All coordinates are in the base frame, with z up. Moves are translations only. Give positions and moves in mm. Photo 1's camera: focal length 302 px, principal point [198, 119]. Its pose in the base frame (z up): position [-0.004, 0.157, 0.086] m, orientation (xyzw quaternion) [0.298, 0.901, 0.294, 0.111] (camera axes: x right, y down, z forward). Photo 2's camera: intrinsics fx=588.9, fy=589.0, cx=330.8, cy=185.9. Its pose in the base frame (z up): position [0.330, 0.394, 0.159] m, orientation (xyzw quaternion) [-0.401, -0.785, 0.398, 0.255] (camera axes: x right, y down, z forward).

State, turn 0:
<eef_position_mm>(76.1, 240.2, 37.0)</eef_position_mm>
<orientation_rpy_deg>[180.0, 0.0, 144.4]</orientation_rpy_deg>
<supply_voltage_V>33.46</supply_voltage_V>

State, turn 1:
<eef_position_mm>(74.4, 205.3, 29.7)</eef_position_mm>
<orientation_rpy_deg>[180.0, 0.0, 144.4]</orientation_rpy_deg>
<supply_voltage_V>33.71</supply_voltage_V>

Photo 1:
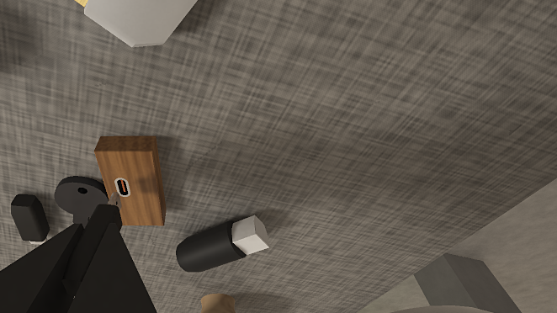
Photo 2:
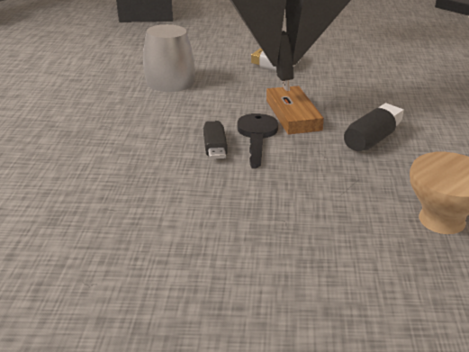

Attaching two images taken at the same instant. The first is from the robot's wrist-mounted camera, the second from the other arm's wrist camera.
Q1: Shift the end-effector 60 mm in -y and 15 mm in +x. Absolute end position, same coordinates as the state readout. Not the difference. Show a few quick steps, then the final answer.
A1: Now at (74.4, 205.3, 29.7)
Move by (15.0, -60.0, 0.0)
x: 74.4 + 15.0 = 89.4
y: 205.3 - 60.0 = 145.3
z: 29.7 + 0.0 = 29.7
Final answer: (89.4, 145.3, 29.7)
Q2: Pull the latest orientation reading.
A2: [180.0, 0.0, 144.4]
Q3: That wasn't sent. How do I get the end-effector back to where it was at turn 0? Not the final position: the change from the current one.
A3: (1.7, 34.9, 7.3)
